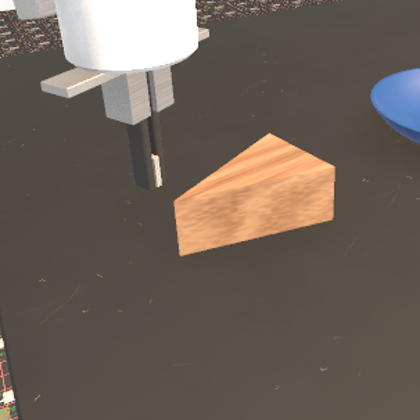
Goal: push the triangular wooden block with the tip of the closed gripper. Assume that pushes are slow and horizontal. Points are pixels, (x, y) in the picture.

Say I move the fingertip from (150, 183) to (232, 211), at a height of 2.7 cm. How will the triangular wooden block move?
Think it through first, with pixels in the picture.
In the picture, it goes mostly right.
The center of mass is at (262, 191). Projected to the push's height, it's at (262, 185).
The push's line passes below the center of mass.
Pushing right, below the center of mass, turns it counterclockwise.
Answer: It slides, and turns counterclockwise by about 30° (seen from above).
